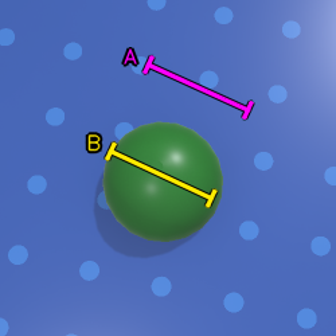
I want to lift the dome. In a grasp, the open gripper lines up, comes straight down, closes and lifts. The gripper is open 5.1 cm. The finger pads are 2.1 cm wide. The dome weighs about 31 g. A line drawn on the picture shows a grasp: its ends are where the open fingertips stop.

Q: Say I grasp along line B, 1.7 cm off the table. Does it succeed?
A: No.
